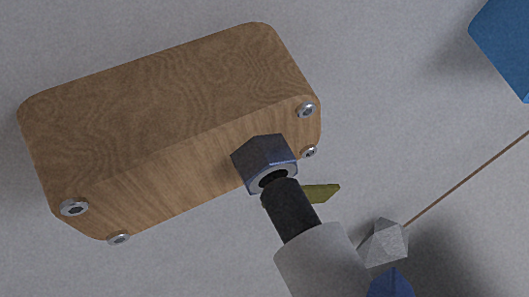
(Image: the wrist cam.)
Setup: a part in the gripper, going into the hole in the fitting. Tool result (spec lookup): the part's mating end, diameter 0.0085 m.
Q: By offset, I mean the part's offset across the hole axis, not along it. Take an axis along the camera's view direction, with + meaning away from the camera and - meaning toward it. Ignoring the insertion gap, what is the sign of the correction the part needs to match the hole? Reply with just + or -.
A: +
